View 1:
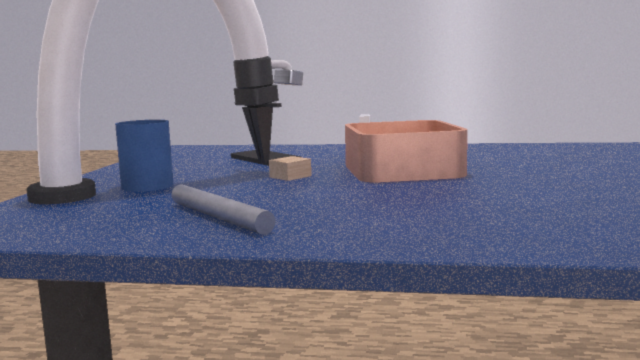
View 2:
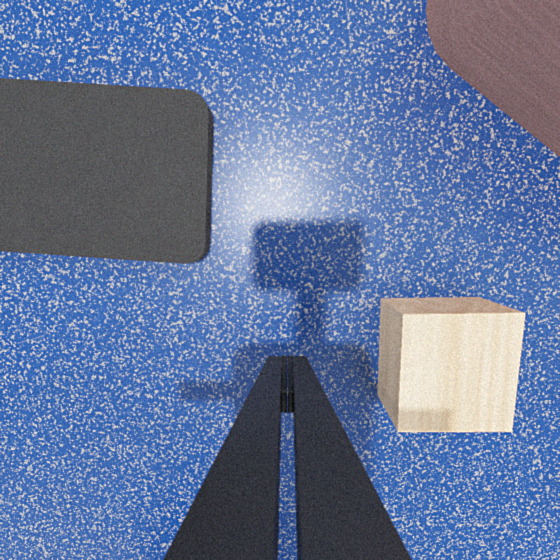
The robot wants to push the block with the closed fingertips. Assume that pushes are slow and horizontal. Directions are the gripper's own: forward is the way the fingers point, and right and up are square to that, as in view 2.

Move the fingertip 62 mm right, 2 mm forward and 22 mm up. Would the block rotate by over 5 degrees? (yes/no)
yes

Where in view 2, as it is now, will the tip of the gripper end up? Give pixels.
(439, 313)

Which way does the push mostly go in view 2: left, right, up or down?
right

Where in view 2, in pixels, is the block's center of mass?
(441, 359)

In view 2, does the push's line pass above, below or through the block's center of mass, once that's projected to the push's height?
Above it
